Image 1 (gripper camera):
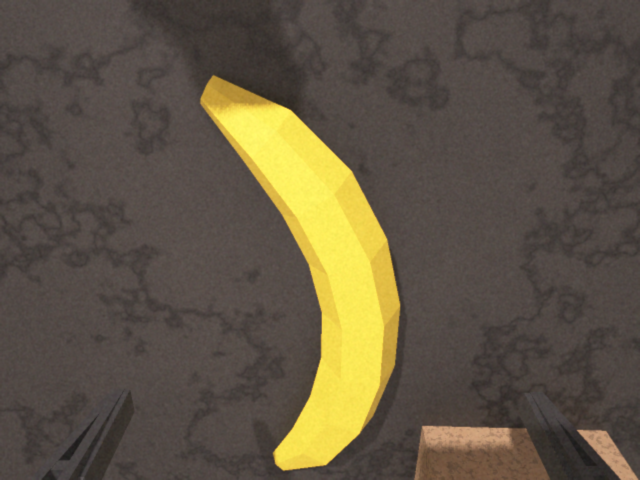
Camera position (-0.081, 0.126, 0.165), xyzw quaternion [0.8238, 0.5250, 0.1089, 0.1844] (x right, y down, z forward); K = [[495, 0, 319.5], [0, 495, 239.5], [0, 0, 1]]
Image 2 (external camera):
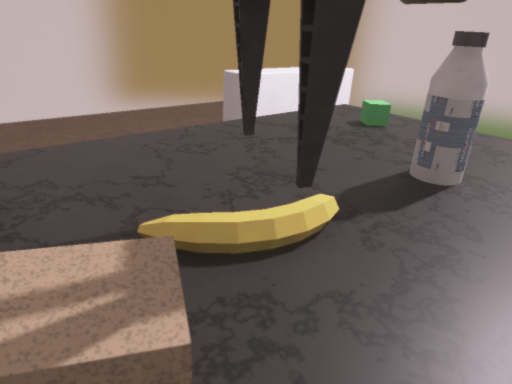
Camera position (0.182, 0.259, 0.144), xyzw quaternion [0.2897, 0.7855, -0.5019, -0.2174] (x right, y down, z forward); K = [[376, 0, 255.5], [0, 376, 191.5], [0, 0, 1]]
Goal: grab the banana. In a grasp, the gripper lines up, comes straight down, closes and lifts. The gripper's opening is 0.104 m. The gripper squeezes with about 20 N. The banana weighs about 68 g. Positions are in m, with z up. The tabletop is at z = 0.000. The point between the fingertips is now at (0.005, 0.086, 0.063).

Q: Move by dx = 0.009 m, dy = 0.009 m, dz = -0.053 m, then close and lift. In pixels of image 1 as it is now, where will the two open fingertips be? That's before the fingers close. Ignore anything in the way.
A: (218, 306) and (500, 307)

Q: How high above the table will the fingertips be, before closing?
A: 0.010 m

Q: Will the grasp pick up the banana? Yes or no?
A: Yes
